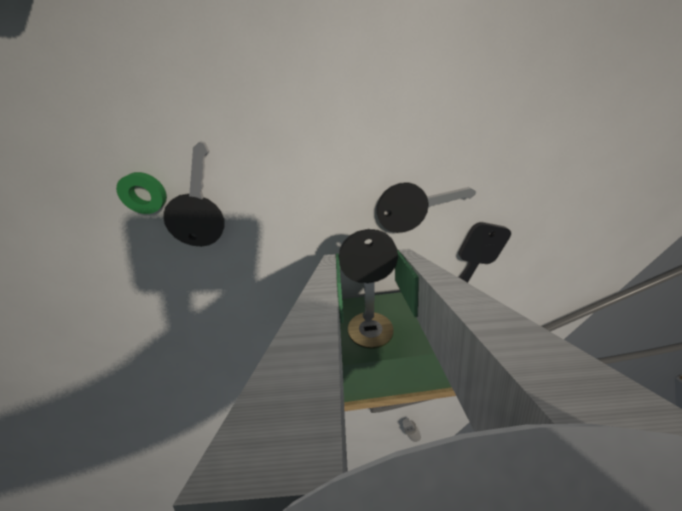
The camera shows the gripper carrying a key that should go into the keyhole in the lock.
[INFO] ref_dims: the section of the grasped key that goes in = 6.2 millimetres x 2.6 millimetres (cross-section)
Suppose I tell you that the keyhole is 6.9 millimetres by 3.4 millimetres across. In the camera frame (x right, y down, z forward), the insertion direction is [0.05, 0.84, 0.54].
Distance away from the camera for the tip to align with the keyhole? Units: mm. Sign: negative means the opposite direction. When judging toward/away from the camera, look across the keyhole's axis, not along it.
-5.7
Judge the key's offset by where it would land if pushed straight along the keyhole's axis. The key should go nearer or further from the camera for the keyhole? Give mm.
Nearer, 5.7 mm.
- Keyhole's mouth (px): (370, 328)
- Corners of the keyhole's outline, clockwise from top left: (363, 326), (376, 325), (377, 330), (364, 331)
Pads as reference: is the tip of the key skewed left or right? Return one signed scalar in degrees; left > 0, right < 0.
1
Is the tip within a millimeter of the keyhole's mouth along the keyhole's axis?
Yes
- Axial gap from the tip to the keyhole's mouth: 0.2 mm
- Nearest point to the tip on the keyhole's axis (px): (370, 328)
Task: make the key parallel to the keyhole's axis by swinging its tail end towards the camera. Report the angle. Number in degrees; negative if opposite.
3
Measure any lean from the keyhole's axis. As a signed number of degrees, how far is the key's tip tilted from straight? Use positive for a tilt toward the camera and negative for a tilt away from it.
+3°
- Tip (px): (368, 319)
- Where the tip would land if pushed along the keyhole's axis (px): (368, 320)
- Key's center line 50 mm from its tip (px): (368, 236)
